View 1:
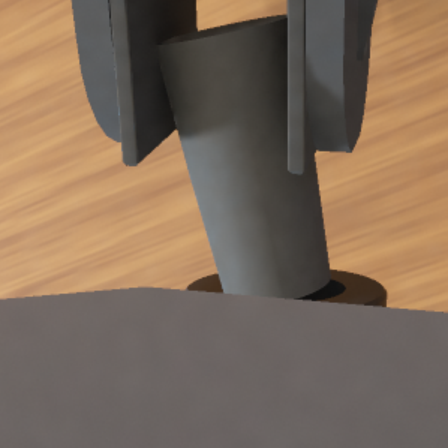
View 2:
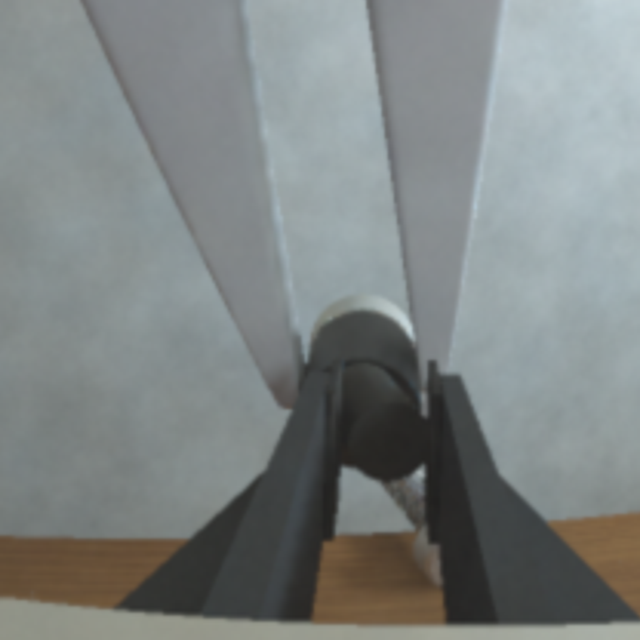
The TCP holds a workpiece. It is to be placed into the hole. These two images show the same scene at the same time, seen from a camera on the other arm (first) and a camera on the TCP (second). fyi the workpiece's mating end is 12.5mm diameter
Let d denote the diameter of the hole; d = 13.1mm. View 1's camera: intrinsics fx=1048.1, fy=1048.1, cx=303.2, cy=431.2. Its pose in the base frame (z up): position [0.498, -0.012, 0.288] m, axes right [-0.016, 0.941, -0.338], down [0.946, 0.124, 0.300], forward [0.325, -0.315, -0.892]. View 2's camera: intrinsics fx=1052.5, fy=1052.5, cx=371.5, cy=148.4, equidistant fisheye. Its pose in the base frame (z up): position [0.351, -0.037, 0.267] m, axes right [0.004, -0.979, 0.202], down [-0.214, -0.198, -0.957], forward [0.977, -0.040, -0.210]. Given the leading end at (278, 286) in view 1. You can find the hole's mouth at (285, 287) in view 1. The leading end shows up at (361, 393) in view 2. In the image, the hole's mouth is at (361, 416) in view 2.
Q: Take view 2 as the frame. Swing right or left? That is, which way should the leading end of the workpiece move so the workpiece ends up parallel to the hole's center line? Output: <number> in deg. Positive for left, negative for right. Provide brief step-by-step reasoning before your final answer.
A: Leading end at (361, 393)
20 mm back along its center line: (383, 431)
If it were straight, that would be at (360, 442)
The difference has a component of 22.9 px right
At about 6.36 px/mm, that's 22.9 / 6.36 = 3.6 mm
Its tail end leans asin(3.6 / 20) = 10° that way, so its leading end points left
Answer: -10

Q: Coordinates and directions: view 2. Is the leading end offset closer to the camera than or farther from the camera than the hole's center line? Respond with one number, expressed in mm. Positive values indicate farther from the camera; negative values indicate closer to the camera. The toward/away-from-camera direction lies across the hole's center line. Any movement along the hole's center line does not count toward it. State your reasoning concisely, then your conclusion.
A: View 2: leading end at (361, 393), hole at (361, 416)
View 1: leading end at (278, 286), hole at (285, 287)
Let g be the gap along the axis, d the offset away from view 2's camera, and s the offset to the right in view 2
s ≈ -0.1 mm
In view 2 it looks -4.0 mm out along the axis: 0.41 g + 0.91 d = -4.0
In view 1 it looks 0.1 mm out along the axis: 0.97 g + 0.23 d + 0.04 s = 0.1
Solving: g = 1.3 mm, d = -5.0 mm
Answer: -5.0

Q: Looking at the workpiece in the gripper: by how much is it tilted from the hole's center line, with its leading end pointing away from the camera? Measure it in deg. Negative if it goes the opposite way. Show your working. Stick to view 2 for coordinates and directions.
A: Leading end at (361, 393)
20 mm back along its center line: (383, 431)
If it were straight, that would be at (360, 442)
The difference has a component of 10.6 px closer to the camera
At about 5.67 px/mm, that's 10.6 / 5.67 = 1.9 mm
Its tail end leans asin(1.9 / 20) = 5° that way, so its leading end points farther from the camera
Answer: +5
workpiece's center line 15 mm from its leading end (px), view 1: (247, 140)
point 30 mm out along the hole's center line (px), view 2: (360, 496)
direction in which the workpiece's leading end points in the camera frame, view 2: [-0.19, -0.08, 0.98]
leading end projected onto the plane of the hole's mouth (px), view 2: (361, 390)
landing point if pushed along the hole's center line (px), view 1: (278, 299)
